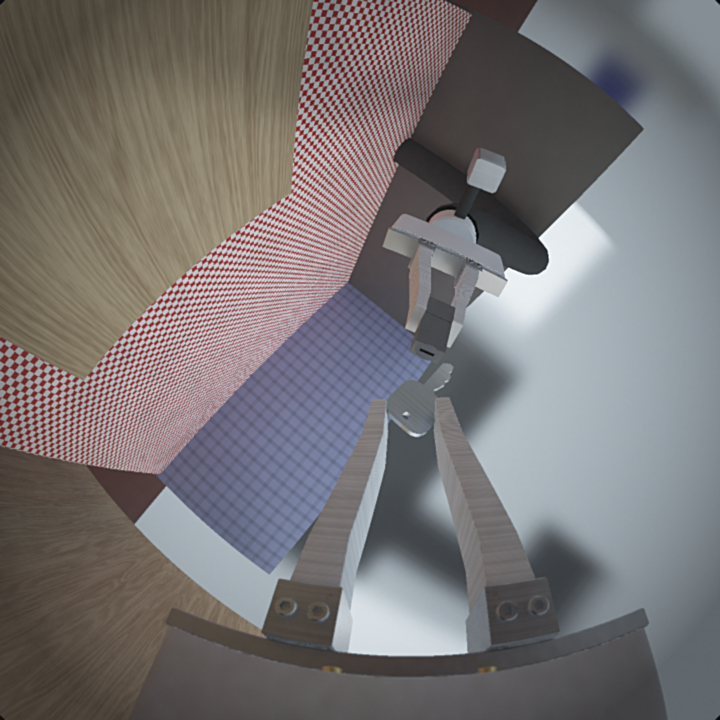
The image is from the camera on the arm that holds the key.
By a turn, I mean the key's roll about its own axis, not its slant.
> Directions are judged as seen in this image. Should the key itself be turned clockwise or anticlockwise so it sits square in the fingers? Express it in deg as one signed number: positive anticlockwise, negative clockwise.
21
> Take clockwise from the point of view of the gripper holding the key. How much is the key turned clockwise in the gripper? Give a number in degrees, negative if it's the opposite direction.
21
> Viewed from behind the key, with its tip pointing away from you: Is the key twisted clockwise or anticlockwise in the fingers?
clockwise
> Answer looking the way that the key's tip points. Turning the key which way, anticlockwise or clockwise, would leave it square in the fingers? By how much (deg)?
21 degrees anticlockwise
